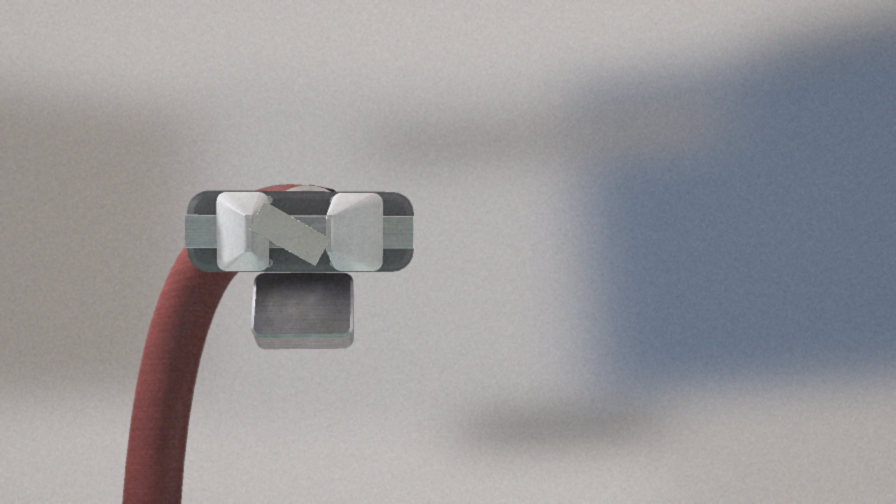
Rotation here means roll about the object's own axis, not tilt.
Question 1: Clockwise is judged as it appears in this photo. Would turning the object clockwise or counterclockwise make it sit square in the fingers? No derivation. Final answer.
Counterclockwise
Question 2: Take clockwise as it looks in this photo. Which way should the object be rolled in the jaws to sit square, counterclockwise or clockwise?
Counterclockwise
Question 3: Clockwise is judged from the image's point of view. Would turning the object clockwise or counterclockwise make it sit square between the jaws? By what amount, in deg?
Counterclockwise, 29°
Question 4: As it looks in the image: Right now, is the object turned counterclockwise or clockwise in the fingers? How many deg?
Clockwise, 29°
